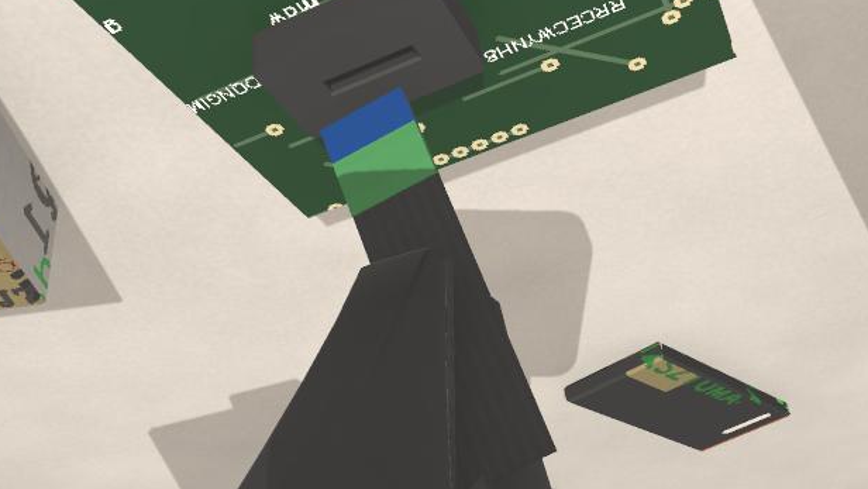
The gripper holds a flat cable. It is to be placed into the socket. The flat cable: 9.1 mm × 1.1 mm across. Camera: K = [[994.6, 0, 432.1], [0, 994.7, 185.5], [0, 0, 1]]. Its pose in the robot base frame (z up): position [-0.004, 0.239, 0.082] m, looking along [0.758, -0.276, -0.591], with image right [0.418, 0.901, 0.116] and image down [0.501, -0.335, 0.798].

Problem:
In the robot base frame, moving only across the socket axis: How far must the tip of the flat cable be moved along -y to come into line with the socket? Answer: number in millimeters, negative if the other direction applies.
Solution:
-1.9

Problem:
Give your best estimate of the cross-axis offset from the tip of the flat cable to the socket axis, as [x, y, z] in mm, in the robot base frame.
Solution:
[-1.2, 1.9, 0.0]

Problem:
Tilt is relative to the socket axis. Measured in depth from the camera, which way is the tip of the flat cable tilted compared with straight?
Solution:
Toward the camera

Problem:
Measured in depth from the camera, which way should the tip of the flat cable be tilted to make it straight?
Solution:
Away from the camera

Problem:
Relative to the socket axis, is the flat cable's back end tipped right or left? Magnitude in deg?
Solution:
14 deg right

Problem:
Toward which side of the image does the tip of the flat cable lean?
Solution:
Left

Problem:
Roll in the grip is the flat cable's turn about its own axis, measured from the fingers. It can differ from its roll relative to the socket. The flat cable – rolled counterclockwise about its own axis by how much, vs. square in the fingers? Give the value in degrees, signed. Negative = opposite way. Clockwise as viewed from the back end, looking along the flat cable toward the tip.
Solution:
-7

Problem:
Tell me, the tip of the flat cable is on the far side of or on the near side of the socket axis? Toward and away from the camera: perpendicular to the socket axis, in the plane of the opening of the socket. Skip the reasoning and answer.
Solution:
far side

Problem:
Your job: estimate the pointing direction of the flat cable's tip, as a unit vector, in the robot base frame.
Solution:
[-0.24, -0.16, -0.96]
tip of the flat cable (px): (361, 110)
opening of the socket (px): (370, 71)
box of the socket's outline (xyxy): [323, 47, 418, 94]
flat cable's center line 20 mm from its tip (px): (433, 290)
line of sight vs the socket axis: 47 deg
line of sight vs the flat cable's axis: 59 deg
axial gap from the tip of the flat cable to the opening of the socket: 3.3 mm
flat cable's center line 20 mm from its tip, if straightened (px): (379, 286)
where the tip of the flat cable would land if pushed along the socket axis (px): (359, 85)
